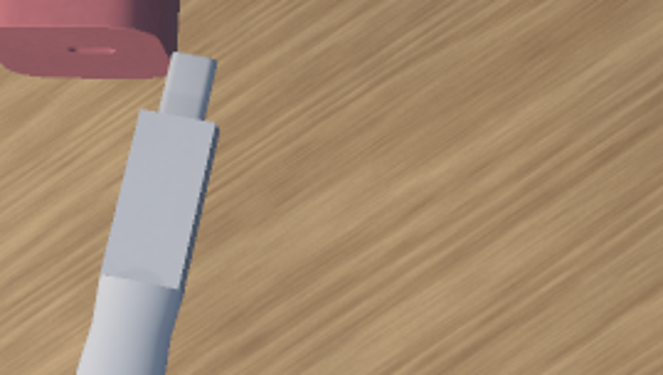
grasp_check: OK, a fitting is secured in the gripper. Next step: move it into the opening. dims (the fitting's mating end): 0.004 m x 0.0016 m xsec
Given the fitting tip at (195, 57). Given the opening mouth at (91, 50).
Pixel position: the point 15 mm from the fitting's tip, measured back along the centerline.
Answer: (154, 230)
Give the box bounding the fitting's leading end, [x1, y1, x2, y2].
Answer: [172, 52, 217, 62]
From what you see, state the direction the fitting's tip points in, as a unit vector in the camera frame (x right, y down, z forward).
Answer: [0.18, -0.93, 0.33]
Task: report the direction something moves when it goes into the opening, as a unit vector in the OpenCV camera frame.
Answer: [0.01, -0.94, 0.34]
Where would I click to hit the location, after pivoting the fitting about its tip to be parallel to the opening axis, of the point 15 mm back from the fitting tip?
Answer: (186, 233)
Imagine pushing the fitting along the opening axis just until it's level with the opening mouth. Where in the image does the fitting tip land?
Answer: (195, 43)
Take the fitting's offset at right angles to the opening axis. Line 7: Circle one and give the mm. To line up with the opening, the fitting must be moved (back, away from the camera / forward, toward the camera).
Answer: Back, away from the camera, 4 mm
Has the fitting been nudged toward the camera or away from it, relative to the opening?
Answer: Toward it
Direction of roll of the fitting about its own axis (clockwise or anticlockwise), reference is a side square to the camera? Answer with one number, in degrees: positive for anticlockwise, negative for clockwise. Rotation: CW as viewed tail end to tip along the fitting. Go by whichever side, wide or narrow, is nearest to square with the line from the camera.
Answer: 10
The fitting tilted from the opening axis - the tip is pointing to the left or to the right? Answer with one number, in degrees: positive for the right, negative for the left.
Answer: 10
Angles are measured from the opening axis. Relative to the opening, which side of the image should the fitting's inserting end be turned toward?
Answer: Left
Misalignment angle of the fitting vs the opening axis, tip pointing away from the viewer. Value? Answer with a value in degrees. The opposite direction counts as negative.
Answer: -2
